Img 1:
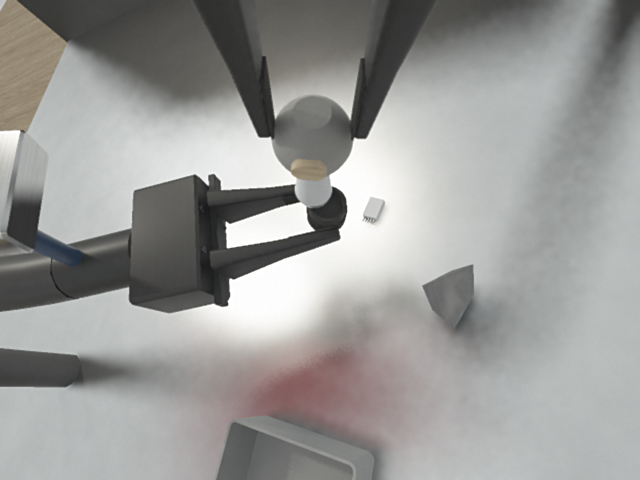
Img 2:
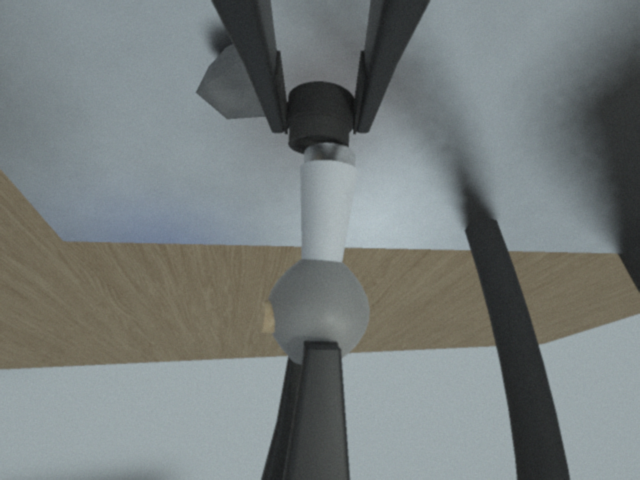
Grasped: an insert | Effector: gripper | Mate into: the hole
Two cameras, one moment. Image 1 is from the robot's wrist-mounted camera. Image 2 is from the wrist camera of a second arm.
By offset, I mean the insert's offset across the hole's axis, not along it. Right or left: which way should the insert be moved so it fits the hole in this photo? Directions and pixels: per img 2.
left
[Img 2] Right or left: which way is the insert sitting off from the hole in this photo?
right
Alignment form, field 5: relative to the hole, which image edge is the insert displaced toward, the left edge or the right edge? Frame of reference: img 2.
Right edge
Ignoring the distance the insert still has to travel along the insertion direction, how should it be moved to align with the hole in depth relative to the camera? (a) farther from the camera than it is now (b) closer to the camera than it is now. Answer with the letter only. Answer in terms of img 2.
a
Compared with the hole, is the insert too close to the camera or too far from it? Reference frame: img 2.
Too close
